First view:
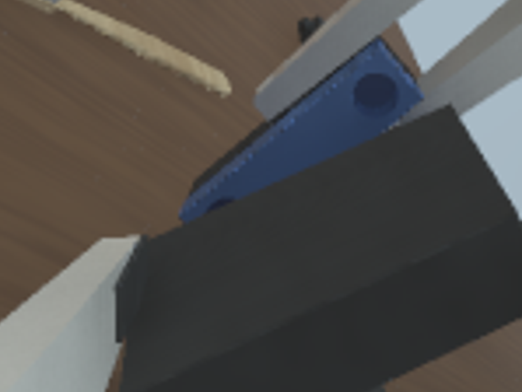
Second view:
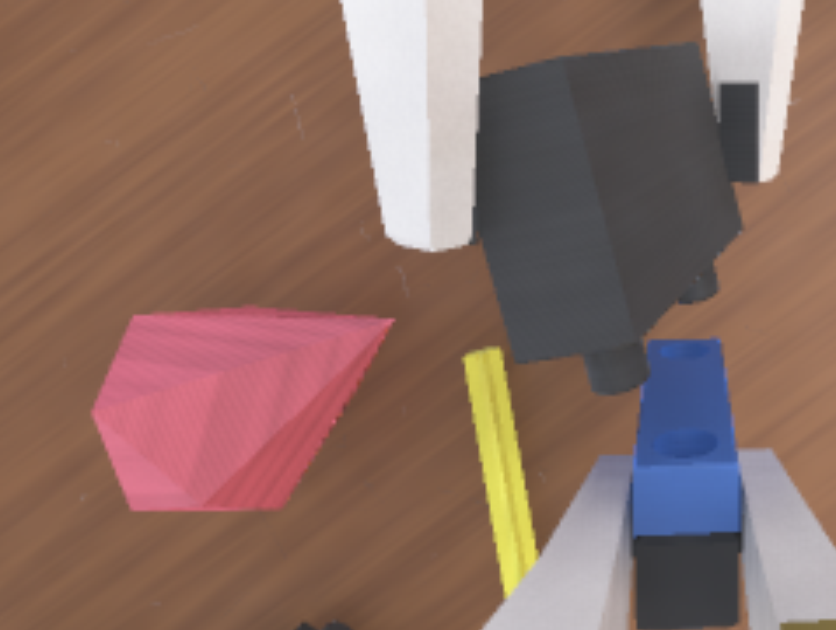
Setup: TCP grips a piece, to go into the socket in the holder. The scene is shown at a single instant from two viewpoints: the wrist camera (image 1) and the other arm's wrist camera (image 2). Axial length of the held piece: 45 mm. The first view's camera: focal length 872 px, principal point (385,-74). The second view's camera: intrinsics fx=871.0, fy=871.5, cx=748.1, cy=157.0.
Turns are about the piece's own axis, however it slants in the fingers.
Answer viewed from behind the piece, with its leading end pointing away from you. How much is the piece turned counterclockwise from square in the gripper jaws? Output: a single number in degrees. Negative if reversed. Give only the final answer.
21
